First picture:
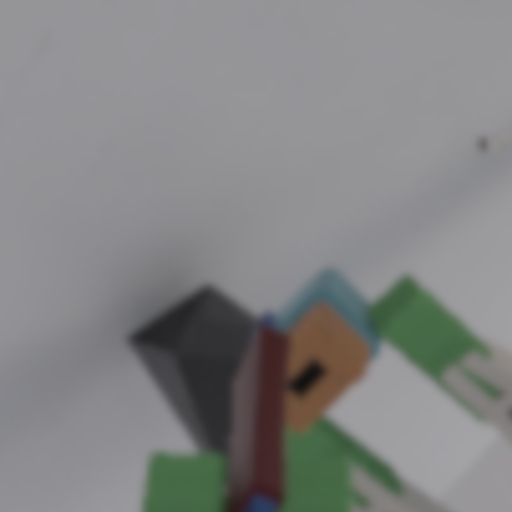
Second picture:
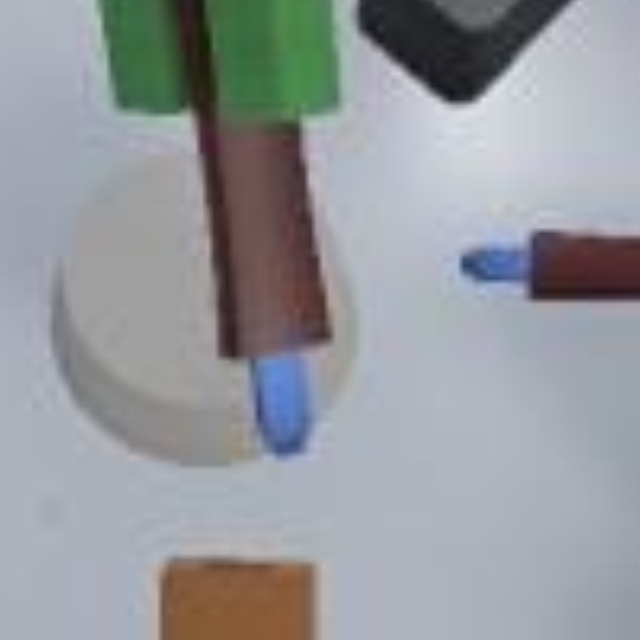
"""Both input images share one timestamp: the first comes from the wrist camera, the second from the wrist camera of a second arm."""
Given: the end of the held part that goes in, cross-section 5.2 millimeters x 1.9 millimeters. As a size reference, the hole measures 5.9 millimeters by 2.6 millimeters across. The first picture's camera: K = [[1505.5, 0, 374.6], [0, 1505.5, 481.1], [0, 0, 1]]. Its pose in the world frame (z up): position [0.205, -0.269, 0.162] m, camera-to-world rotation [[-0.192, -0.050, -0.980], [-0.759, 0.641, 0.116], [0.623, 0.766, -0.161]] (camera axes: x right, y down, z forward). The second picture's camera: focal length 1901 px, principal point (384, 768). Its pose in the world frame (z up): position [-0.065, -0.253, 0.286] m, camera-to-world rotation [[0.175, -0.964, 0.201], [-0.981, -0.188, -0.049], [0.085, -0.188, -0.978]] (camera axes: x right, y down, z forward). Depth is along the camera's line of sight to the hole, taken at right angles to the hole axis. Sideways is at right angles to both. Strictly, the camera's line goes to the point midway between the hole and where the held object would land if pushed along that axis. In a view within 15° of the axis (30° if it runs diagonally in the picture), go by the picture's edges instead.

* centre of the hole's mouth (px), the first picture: (306, 378)
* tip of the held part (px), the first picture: (264, 317)
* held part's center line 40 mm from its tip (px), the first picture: (254, 495)
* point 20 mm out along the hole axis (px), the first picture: (293, 421)
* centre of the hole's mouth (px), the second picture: (240, 564)
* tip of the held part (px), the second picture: (289, 454)
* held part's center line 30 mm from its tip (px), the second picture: (252, 151)
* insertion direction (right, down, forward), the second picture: [-0.04, 0.98, 0.21]
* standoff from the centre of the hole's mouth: 10.0 mm
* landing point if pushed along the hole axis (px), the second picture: (286, 553)
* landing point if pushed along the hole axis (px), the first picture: (272, 300)
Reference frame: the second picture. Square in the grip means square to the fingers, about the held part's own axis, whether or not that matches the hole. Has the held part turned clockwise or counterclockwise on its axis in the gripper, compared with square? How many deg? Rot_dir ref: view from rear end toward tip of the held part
Can't tell exactly from this view: probably between 46.0 degrees clockwise and 11.0 degrees clockwise. A closer look or another angle would help.
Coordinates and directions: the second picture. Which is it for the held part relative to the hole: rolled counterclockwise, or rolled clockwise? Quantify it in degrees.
Can't tell exactly from this view: somewhere between 3.0 degrees clockwise and 32.0 degrees counterclockwise. I'd look again from closer, or from another side.
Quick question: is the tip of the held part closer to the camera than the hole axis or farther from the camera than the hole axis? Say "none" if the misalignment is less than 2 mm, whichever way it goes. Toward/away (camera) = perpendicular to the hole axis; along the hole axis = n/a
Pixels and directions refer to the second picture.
farther
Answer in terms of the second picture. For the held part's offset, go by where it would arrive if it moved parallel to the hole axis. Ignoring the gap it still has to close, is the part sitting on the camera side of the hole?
No
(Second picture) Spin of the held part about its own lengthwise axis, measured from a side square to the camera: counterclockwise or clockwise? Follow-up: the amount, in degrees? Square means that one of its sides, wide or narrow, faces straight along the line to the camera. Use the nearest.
Hard to tell from this view: probably between 3.0 degrees counterclockwise and 62.0 degrees counterclockwise. A closer look or another angle would help.
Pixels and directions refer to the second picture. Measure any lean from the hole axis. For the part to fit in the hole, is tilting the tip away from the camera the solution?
No
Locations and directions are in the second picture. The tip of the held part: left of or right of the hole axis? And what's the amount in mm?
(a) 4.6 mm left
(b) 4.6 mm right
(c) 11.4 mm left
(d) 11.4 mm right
b
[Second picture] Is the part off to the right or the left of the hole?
It's off to the right.
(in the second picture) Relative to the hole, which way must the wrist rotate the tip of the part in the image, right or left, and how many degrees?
Left, 8.4 degrees
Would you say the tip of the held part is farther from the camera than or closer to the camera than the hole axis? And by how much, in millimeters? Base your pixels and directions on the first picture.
closer, 9.3 mm
